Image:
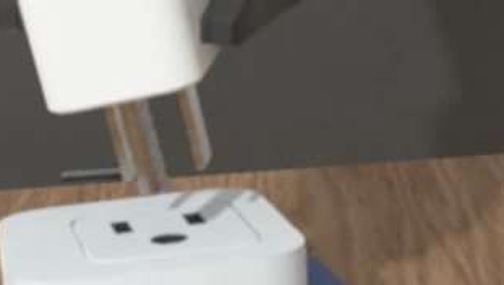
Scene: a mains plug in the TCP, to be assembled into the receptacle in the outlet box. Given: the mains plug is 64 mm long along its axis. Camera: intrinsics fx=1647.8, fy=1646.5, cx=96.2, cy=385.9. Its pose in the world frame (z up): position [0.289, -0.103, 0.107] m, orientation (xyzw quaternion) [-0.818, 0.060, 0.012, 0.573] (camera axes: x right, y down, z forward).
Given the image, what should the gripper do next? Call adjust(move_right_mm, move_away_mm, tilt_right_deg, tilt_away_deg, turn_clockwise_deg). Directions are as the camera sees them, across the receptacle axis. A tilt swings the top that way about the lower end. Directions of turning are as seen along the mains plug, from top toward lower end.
adjust(-0.6, 4.3, 10, 2, -21)
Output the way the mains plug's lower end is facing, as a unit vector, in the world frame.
[0.17, 0.03, -0.99]
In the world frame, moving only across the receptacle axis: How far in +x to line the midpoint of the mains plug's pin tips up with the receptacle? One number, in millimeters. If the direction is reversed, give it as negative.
-0.1
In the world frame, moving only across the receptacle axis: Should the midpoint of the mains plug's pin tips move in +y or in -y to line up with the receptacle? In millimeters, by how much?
4.3 mm +y
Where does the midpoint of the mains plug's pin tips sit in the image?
[162, 180]
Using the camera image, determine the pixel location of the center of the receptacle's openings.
[162, 230]
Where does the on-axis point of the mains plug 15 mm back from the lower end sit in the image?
[140, 93]
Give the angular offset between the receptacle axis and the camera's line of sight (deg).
75.1
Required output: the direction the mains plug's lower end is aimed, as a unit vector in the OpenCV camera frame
[0.25, 0.89, 0.37]
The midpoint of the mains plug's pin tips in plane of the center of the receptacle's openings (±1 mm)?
no
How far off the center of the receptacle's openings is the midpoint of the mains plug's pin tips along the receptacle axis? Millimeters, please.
9.6 mm
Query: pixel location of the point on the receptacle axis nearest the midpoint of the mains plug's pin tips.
[158, 175]
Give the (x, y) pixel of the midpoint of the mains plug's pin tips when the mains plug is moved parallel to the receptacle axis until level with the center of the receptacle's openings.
[166, 236]
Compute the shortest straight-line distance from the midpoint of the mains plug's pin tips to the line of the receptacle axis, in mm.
4.3
